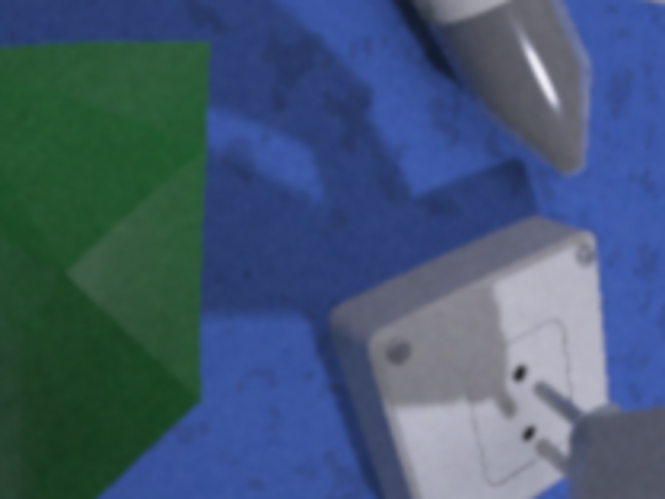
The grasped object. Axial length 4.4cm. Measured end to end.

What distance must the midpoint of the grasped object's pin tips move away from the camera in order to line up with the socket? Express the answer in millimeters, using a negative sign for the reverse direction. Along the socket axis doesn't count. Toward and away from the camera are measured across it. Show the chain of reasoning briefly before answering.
Tip at (539, 416), socket at (524, 404)
Gap along the axis ≈ 9.2 mm
Pushed straight in, it lands at (514, 401)
Its miss has a component of 9.9 px closer to the camera
Scale that way ≈ 2.64 px/mm
Offset = 9.9 / 2.64 = 3.8 mm
Answer: +3.8

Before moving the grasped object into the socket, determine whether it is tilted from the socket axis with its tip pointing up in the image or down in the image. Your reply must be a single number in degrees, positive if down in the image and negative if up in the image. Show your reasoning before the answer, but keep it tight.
Tip at (539, 416)
10 mm back along its center line: (565, 438)
If it were straight, that would be at (567, 433)
The difference has a component of 5.8 px down in the image
At about 4.28 px/mm, that's 5.8 / 4.28 = 1.4 mm
Its tail end leans asin(1.4 / 10) = 8° that way, so its tip points up in the image
Answer: -8

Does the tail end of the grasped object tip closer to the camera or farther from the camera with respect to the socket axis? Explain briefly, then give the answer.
Tip at (539, 416)
10 mm back along its center line: (565, 438)
If it were straight, that would be at (567, 433)
The difference has a component of 1.8 px farther from the camera
At about 2.59 px/mm, that's 1.8 / 2.59 = 0.7 mm
Its tail end leans asin(0.7 / 10) = 4° that way, so its tip points closer to the camera
Answer: farther

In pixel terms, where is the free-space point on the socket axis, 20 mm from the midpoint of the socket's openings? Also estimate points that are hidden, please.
(579, 436)
